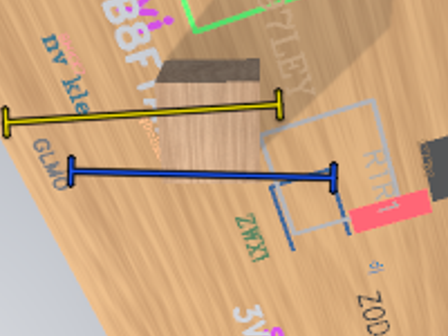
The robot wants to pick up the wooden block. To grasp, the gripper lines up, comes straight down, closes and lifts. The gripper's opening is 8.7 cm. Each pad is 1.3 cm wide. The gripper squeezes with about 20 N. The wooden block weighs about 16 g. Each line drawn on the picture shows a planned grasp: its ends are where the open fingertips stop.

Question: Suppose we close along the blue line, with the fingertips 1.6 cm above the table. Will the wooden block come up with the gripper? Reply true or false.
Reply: true
